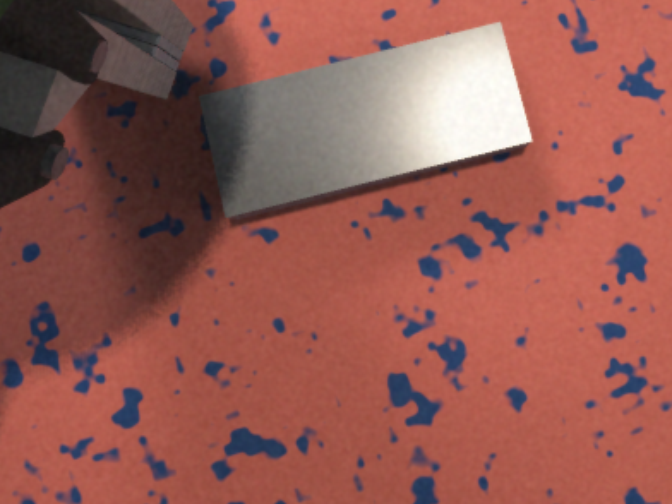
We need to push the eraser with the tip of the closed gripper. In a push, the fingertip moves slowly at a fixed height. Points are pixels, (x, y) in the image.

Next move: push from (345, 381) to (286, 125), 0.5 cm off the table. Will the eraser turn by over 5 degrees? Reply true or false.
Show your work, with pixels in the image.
In the image, it goes mostly up.
The center of mass is at (367, 122).
The push's line passes left of the center of mass.
Pushing up, left of the center of mass, turns it clockwise.
Answer: true
